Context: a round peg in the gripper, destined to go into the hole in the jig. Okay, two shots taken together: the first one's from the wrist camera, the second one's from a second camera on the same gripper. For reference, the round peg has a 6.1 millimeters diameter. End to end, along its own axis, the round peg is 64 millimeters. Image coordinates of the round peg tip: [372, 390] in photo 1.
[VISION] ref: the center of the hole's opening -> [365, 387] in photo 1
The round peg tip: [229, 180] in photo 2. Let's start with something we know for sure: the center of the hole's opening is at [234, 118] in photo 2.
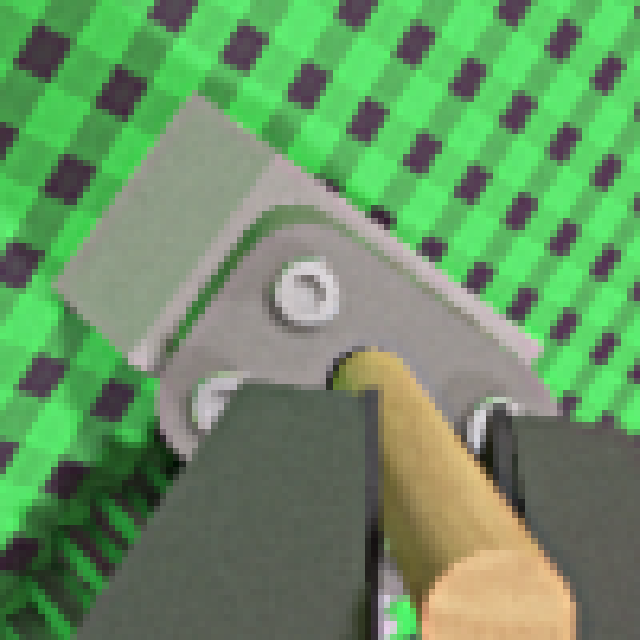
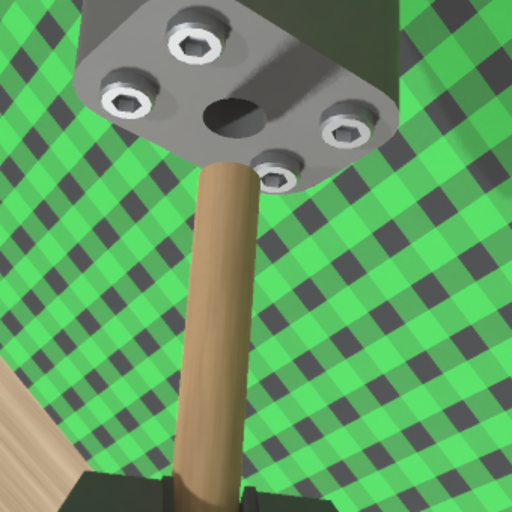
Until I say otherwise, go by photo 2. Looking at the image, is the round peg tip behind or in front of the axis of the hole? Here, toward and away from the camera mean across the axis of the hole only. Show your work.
Tip at [229, 180], hole at [234, 118]
Gap along the axis ≈ 6.7 mm
Pushed straight in, it lands at [233, 123]
Its miss has a component of 4.7 px away from the viewer
Scale that way ≈ 6.21 px/mm
Offset = 4.7 / 6.21 = 0.8 mm
So: behind

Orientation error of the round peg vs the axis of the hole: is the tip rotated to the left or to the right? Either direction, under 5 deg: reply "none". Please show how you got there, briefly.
Tip at [229, 180]
30 mm back along its center line: [207, 468]
If it were straight, that would be at [211, 468]
The difference has a component of 4.6 px to the left
At about 11.36 px/mm, that's 4.6 / 11.36 = 0.4 mm
Its rear end leans asin(0.4 / 30) = 1° that way, so its tip points to the right
So: none

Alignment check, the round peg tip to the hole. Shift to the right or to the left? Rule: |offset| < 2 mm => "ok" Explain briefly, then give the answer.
Tip at [229, 180], hole at [234, 118]
Gap along the axis ≈ 6.7 mm
Pushed straight in, it lands at [233, 123]
Its miss has a component of 1.4 px to the left
Scale that way ≈ 10.06 px/mm
Offset = 1.4 / 10.06 = 0.1 mm
So: ok
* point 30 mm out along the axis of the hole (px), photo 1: [394, 455]
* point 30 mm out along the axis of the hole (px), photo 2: [217, 396]
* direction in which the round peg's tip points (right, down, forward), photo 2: [0.06, -0.93, 0.37]
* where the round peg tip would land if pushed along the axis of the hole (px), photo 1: [367, 378]

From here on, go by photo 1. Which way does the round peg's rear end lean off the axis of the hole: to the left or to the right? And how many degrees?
1 deg right
